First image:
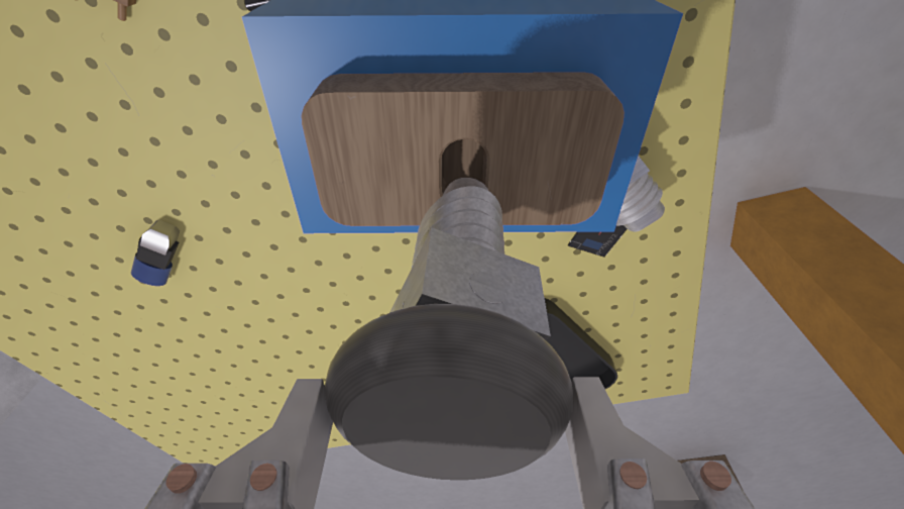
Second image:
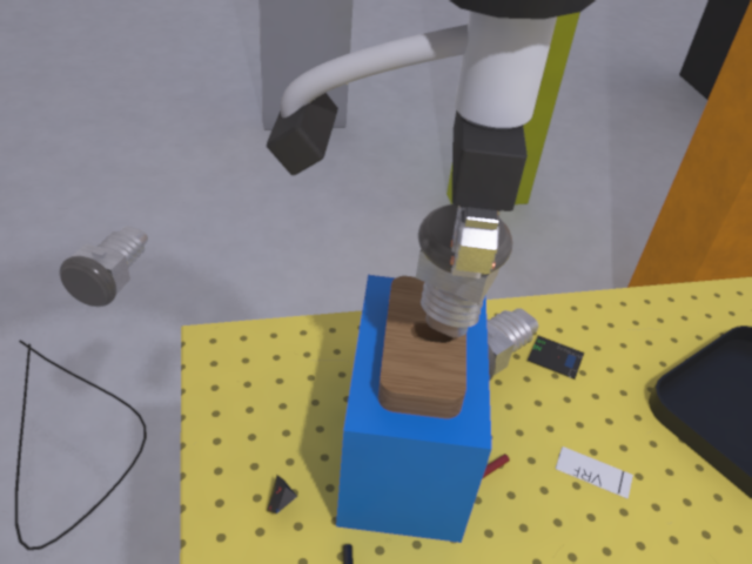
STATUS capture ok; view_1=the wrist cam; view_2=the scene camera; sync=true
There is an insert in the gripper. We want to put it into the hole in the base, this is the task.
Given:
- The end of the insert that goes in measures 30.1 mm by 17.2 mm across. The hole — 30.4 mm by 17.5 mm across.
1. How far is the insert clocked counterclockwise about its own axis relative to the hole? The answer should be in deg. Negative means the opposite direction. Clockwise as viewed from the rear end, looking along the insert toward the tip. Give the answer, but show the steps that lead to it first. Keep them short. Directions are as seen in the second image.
Across its tip, its midline runs from [427, 316] to [465, 332]
Matched to the hole, that would run from [426, 322] to [466, 327]
So it's rolled about 23° clockwise
Final answer: -23

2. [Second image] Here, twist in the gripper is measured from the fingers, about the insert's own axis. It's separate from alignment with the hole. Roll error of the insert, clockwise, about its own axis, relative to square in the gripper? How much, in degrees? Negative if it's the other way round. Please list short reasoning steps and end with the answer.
Across its tip, its midline runs from [427, 316] to [465, 332]
Square in the fingers, that would run from [426, 322] to [466, 327]
So it's rolled about 23° clockwise
Final answer: 23

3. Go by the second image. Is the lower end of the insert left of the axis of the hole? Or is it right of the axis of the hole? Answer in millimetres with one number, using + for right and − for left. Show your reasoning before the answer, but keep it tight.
Tip at [446, 324], hole at [432, 331]
Gap along the axis ≈ 10.3 mm
Pushed straight in, it lands at [444, 335]
Its miss has a component of 11.9 px right
Scale that way ≈ 1.43 px/mm
Offset = 11.9 / 1.43 = 8.3 mm
Final answer: 8.3

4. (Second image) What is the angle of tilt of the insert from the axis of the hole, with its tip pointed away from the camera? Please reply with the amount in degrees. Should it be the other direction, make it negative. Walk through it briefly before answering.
Tip at [446, 324]
30 mm back along its center line: [452, 294]
If it were straight, that would be at [453, 292]
The difference has a component of 2.0 px toward the camera
At about 1.01 px/mm, that's 2.0 / 1.01 = 2.0 mm
Its rear end leans asin(2.0 / 30) = 4° that way, so its tip points away from the camera
Final answer: 4

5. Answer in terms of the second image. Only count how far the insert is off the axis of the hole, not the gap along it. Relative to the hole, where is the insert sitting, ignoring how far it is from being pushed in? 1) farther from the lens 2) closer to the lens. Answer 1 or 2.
2
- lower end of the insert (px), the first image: [459, 209]
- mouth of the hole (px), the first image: [463, 176]
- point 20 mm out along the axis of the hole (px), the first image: [465, 205]
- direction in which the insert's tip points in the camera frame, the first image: [0.06, -0.64, 0.77]
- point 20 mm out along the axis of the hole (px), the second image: [436, 311]
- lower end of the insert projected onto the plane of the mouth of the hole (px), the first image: [459, 194]

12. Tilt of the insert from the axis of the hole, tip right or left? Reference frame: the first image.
right

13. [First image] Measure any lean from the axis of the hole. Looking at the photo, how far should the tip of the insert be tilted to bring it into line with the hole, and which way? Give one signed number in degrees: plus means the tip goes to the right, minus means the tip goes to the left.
-4°
